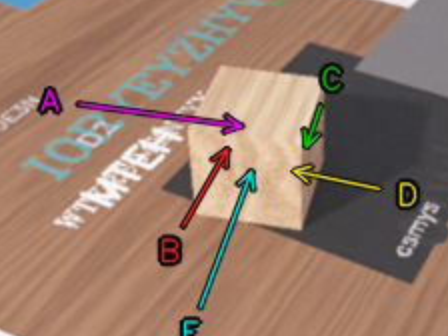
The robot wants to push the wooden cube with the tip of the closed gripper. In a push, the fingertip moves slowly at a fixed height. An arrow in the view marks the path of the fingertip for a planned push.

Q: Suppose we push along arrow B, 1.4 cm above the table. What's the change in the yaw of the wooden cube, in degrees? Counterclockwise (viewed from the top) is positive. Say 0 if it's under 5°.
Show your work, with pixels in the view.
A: The push goes from [182, 226] to [227, 149].
In the view, it goes mostly up.
The center of mass is at [260, 146].
The push's line passes left of the center of mass.
Pushing up, left of the center of mass, turns it clockwise.
Answer: -47
